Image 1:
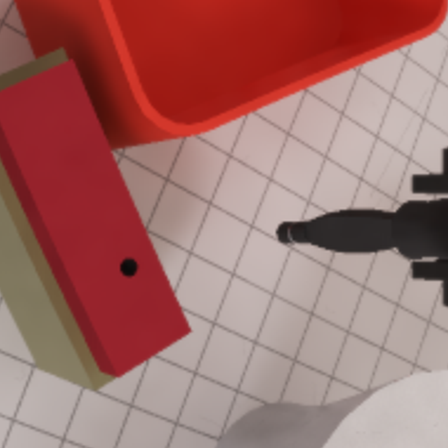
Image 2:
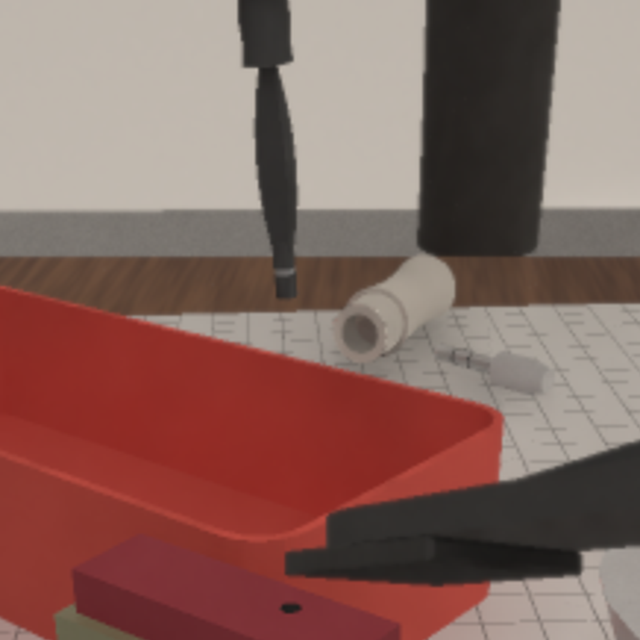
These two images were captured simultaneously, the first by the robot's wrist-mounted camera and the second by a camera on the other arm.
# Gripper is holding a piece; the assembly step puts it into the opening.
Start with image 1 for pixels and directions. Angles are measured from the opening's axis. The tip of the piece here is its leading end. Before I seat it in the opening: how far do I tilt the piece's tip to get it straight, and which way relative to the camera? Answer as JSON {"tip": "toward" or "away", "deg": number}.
{"tip": "toward", "deg": 5}
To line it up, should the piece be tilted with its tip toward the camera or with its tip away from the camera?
Tilt it 5° with its tip toward the camera.
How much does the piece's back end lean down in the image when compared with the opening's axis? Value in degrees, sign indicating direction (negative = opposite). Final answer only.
-1
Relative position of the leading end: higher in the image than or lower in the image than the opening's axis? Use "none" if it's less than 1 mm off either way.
higher
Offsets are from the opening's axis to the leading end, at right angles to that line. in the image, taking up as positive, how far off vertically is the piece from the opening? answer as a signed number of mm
+8 mm
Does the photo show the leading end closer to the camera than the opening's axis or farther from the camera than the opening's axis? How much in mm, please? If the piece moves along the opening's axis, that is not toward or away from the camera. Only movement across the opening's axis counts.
3 mm farther
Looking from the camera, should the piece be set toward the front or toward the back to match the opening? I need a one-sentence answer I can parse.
It should be set toward the front.
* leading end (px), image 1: (285, 232)
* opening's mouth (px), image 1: (129, 267)
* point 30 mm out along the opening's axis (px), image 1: (194, 272)
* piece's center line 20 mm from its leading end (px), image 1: (349, 231)
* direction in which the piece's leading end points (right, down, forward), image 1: [-0.56, 0.02, 0.83]
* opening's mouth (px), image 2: (290, 607)
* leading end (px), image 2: (286, 296)
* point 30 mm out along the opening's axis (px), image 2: (289, 459)
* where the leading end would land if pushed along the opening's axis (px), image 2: (288, 587)
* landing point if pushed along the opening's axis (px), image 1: (142, 232)
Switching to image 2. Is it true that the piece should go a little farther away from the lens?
No
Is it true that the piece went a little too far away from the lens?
Yes
